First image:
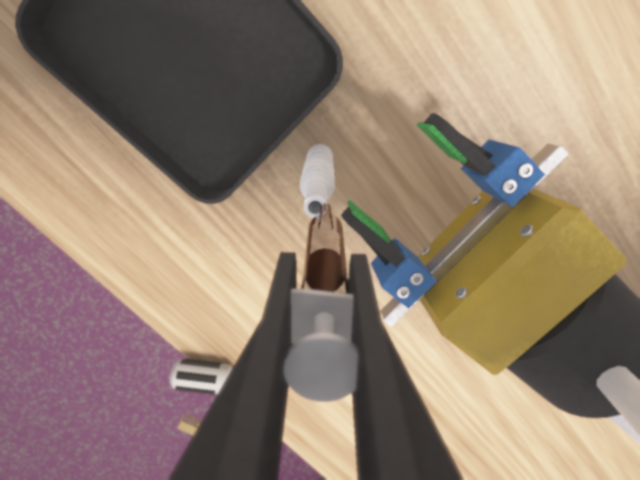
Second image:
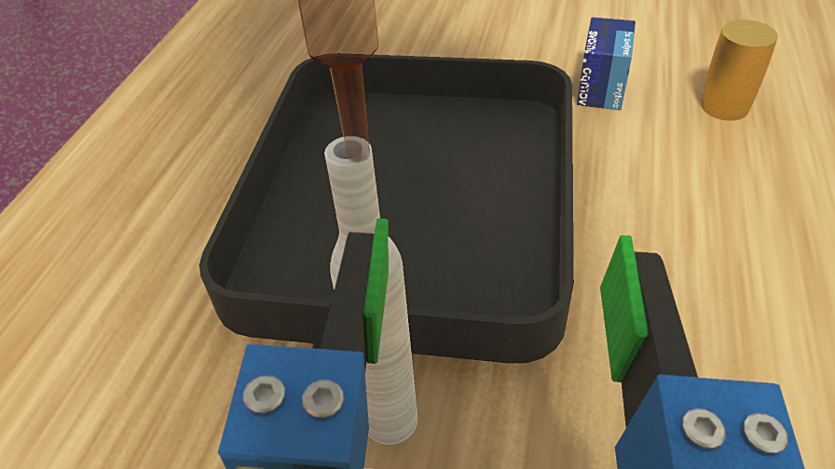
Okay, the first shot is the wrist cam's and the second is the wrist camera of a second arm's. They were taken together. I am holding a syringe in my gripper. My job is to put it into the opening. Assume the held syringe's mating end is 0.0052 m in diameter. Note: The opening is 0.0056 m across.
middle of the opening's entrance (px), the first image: (315, 207)
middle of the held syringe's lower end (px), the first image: (325, 208)
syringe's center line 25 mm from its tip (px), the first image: (325, 232)
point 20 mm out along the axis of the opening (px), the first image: (313, 225)
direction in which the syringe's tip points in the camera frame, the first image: [0.02, -0.38, 0.93]
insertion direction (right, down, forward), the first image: [0.02, -0.38, 0.93]
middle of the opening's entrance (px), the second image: (347, 149)
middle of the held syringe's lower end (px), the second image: (358, 154)
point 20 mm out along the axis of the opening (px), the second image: (333, 55)
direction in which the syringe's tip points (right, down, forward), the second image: [0.05, 0.69, 0.72]
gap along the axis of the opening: 1 mm
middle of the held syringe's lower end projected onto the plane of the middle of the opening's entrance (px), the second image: (359, 160)
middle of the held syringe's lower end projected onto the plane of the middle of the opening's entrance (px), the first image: (325, 207)
